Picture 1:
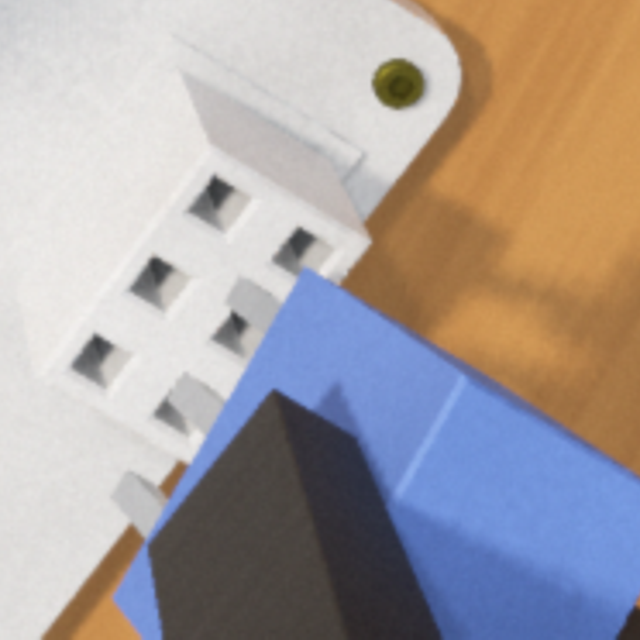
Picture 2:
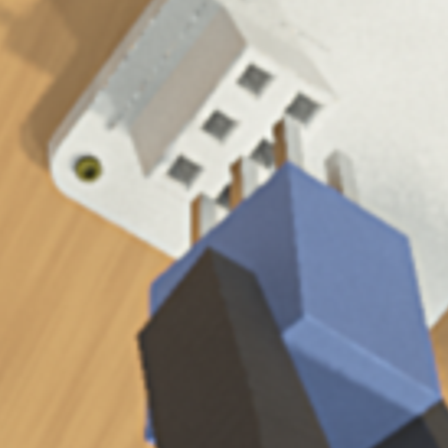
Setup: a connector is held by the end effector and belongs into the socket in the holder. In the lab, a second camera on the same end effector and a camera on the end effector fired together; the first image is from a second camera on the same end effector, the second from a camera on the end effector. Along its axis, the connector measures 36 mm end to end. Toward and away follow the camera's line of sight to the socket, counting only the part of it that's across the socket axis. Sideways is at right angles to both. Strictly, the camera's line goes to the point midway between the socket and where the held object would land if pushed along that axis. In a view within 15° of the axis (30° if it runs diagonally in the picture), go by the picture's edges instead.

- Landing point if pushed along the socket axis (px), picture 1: (200, 326)
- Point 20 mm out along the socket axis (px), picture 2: (282, 220)
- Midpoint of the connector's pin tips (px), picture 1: (232, 418)
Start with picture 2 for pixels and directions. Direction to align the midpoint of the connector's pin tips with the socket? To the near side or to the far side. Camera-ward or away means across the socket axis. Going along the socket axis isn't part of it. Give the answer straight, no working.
Far side
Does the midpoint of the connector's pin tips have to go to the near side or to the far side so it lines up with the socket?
Far side
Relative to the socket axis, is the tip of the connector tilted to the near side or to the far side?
Near side
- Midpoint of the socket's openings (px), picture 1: (203, 312)
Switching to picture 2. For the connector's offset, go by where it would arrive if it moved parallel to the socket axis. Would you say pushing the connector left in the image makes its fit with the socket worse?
No
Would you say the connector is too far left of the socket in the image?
No
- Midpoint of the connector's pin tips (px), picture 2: (268, 180)
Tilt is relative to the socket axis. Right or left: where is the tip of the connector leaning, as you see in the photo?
right
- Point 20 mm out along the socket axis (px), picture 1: (256, 462)
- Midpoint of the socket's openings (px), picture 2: (242, 140)
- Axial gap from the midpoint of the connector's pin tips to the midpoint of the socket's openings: 12.7 mm
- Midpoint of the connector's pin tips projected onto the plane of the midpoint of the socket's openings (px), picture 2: (244, 132)
